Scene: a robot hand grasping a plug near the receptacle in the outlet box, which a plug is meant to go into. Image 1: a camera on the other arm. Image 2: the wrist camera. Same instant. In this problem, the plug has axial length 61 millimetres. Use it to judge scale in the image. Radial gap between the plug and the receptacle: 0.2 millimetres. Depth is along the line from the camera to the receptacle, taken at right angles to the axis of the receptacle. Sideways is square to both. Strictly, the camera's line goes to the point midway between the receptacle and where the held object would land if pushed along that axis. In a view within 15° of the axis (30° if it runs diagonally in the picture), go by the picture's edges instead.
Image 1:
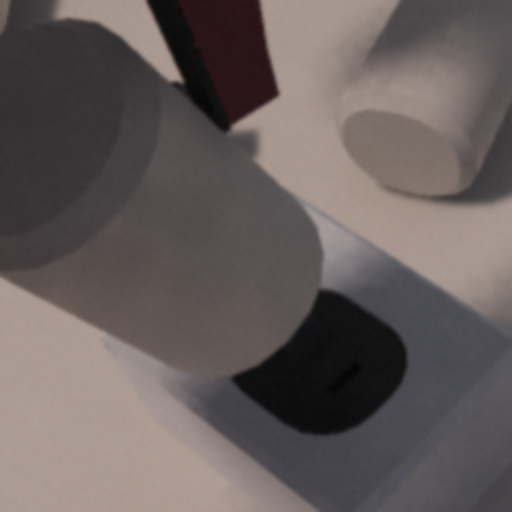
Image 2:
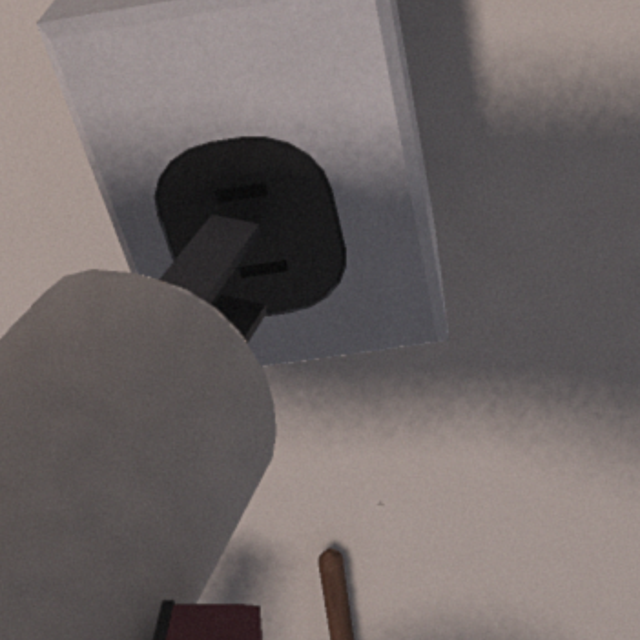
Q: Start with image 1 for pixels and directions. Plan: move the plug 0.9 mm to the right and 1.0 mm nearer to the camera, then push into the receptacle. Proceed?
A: No. Tilt the plug's rear end 18° to the right and 7° further from the camera, pivoting on its tip. Turn it 10° anticlockwise, as seen from its rear end. Then make that move, and slide it straight in.
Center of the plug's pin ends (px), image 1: (297, 325)
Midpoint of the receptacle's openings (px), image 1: (316, 357)
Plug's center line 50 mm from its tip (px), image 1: (87, 175)
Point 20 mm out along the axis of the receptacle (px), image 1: (286, 282)
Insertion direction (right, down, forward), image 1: [0.06, 0.54, 0.84]
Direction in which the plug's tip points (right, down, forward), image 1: [0.29, 0.31, 0.91]
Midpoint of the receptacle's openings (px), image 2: (252, 232)
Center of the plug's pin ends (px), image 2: (241, 263)
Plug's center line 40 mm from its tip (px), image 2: (48, 533)
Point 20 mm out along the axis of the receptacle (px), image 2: (235, 334)
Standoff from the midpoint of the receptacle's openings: 8.4 mm
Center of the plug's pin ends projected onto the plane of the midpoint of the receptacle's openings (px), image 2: (248, 224)
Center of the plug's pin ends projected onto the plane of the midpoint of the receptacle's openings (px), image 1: (309, 355)
